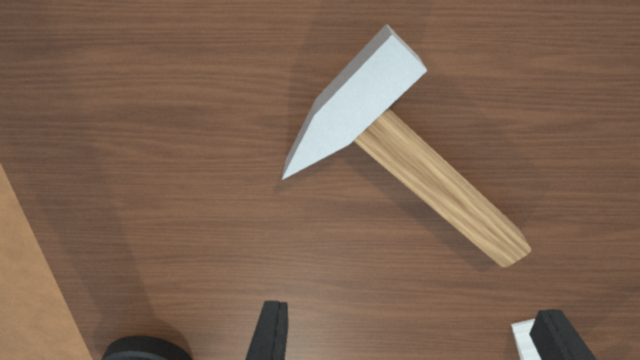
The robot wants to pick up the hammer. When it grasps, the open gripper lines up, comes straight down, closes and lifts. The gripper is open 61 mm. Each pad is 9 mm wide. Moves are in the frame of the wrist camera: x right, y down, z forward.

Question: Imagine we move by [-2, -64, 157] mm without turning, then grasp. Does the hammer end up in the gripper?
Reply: No.

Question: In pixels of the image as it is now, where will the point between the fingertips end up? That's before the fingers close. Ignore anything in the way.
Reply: [352, 133]

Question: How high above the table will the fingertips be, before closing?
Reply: 12 mm
